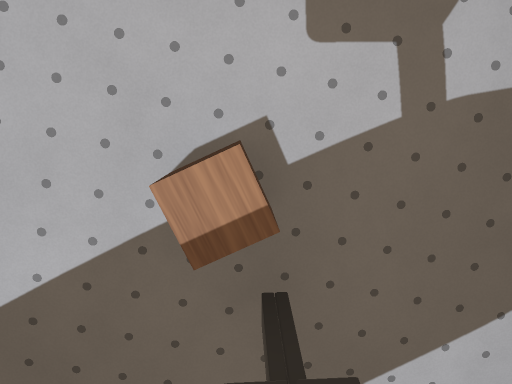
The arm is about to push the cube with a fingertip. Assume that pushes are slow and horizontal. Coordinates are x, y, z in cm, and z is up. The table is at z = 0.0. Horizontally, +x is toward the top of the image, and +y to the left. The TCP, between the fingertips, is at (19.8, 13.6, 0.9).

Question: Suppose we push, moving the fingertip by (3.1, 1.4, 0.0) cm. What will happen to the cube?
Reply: It slides along with almost no turn.
